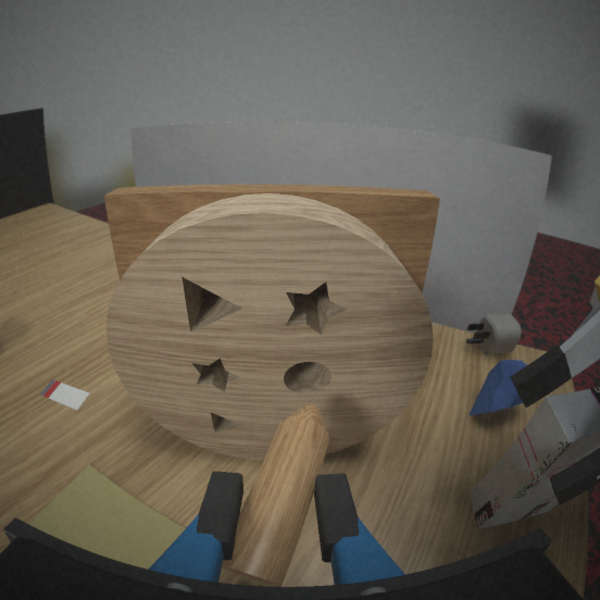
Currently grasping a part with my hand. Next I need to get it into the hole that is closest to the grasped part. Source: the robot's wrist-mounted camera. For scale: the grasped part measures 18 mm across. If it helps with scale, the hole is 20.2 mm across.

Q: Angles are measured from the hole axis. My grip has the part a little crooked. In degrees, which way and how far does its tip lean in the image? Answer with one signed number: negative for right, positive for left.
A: -17°
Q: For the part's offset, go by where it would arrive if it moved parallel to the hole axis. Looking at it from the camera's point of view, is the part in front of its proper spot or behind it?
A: front
